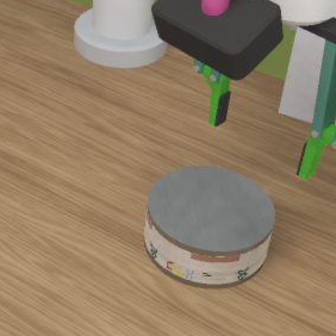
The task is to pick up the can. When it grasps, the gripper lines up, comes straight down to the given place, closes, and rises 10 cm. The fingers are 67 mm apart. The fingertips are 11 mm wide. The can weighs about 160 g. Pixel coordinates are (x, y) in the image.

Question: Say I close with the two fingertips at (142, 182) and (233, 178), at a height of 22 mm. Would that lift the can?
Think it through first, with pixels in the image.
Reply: Way in: clear.
The fingers overlap it by 13 mm from their tips.
They only catch its edge, so the first finger pushes it aside.
Answer: No.
